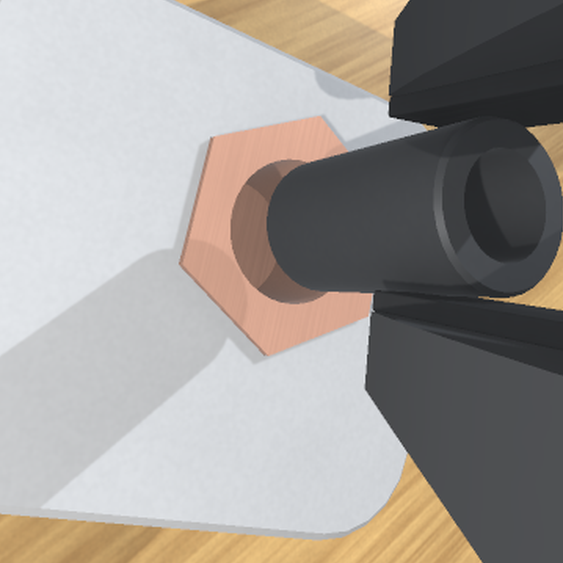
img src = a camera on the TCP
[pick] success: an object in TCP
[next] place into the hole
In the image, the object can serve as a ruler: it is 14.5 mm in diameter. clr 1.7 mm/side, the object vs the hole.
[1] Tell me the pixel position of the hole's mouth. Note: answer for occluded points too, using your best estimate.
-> (295, 231)

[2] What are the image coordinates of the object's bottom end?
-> (323, 225)

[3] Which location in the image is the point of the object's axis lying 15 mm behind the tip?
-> (413, 215)

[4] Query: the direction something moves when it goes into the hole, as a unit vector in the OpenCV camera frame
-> [-0.50, 0.09, 0.86]

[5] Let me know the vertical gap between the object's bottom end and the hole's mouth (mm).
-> 8.5

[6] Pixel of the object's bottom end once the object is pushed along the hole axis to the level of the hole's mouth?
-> (284, 230)

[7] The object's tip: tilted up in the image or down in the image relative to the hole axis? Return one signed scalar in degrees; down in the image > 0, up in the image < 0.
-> -0.1

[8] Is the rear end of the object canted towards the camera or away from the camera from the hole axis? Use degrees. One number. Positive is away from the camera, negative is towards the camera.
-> -0.1

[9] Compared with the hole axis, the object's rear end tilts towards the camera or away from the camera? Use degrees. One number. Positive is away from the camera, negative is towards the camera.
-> -0.1

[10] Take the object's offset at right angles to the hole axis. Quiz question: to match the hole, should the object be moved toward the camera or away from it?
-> Away from it

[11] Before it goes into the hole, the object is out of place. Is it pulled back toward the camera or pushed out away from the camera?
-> Pulled back
